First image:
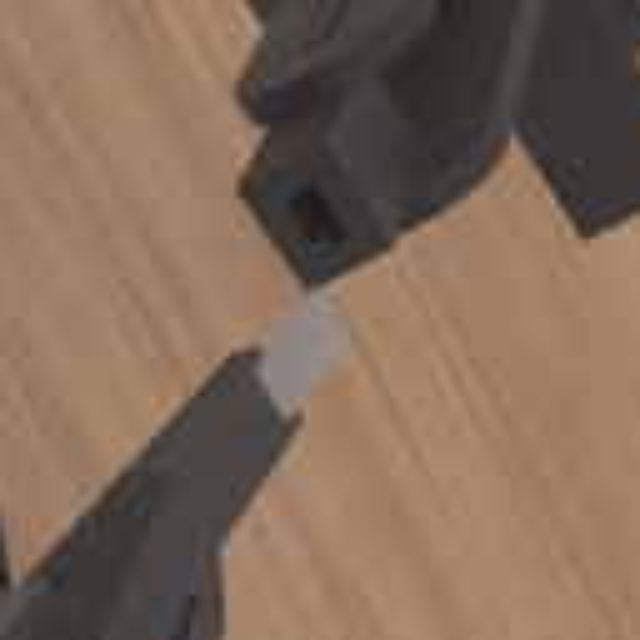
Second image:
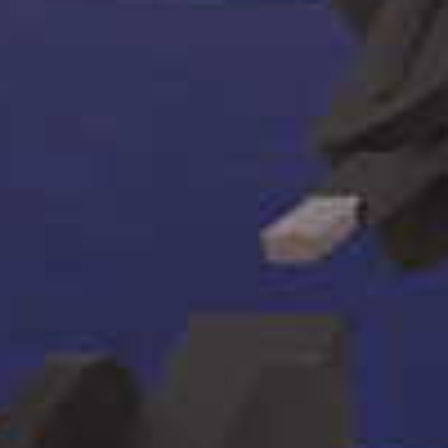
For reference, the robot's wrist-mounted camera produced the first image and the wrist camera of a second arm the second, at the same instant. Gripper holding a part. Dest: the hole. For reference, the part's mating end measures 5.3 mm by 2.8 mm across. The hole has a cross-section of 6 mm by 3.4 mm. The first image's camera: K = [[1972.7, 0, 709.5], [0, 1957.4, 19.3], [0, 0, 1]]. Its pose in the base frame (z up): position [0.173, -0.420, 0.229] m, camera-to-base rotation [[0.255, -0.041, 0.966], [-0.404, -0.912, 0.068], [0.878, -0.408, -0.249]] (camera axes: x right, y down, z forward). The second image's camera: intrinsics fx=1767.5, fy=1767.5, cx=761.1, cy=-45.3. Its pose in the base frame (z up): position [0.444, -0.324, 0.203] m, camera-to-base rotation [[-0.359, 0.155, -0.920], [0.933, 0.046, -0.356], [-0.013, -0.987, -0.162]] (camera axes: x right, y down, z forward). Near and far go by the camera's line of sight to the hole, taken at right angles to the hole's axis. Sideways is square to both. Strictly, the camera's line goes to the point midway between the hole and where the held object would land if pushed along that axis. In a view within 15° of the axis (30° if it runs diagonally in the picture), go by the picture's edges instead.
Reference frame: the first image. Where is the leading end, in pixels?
(322, 317)

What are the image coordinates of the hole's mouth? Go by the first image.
(315, 218)

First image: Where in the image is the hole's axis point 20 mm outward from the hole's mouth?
(274, 319)

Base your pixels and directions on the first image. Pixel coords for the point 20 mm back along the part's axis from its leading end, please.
(221, 446)

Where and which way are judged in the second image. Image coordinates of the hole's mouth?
(275, 365)

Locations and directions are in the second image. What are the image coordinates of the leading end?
(290, 248)

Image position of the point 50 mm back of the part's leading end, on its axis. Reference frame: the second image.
(435, 133)

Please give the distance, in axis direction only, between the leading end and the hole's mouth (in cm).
1.67 cm

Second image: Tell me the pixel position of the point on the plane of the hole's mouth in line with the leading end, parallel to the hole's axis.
(237, 342)

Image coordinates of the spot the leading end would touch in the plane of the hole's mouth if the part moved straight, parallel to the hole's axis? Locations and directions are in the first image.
(351, 233)

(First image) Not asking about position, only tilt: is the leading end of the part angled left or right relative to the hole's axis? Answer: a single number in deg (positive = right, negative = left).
10

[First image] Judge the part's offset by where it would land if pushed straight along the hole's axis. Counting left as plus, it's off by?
-3.5 mm

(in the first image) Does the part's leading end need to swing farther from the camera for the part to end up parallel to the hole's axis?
Yes

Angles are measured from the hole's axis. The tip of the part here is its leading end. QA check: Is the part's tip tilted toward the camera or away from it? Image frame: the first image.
The tip is tilted 6° toward the camera.

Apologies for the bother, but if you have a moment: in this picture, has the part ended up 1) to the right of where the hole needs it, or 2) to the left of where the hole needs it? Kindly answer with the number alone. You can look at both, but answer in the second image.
2

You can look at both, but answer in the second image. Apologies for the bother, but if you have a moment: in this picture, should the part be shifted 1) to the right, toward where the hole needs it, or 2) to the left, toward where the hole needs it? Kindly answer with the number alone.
1
